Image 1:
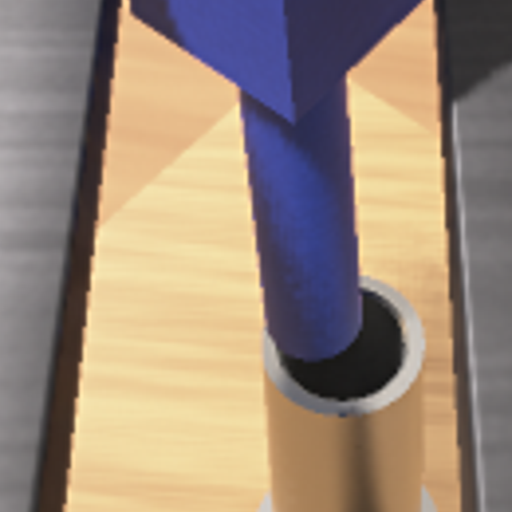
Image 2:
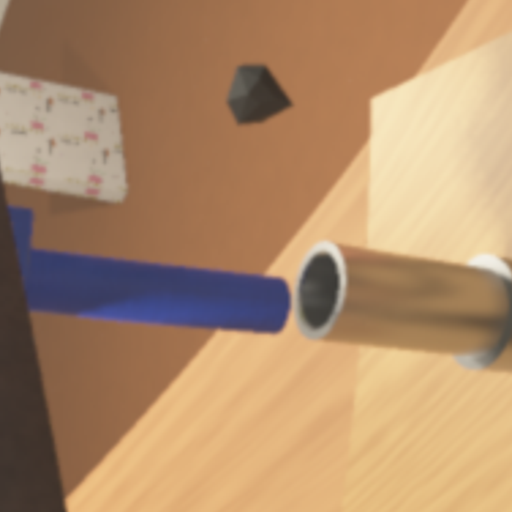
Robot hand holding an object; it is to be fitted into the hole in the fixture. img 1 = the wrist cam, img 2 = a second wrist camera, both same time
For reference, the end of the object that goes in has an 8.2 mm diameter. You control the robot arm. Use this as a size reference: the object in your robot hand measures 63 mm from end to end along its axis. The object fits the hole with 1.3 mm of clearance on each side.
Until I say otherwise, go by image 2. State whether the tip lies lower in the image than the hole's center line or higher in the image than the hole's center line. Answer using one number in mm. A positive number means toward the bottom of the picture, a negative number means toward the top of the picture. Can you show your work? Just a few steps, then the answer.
Tip at [277, 305], hole at [318, 290]
Gap along the axis ≈ 6.3 mm
Pushed straight in, it lands at [314, 310]
Its miss has a component of 20.4 px toward the bottom of the picture
Scale that way ≈ 7.05 px/mm
Offset = 20.4 / 7.05 = 2.9 mm
Answer: 2.9

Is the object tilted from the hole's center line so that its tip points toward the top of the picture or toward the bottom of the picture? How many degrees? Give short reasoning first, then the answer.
Tip at [277, 305]
30 mm back along its center line: [76, 285]
If it were straight, that would be at [78, 276]
The difference has a component of 8.8 px toward the bottom of the picture
At about 7.68 px/mm, that's 8.8 / 7.68 = 1.1 mm
Its rear end leans asin(1.1 / 30) = 2° that way, so its tip points toward the top of the picture
Answer: up, 2°
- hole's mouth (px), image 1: [342, 342]
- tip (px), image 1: [313, 316]
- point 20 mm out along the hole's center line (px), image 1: [339, 195]
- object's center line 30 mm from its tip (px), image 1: [292, 82]
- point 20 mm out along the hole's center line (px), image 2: [194, 272]
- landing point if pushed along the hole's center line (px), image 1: [315, 360]
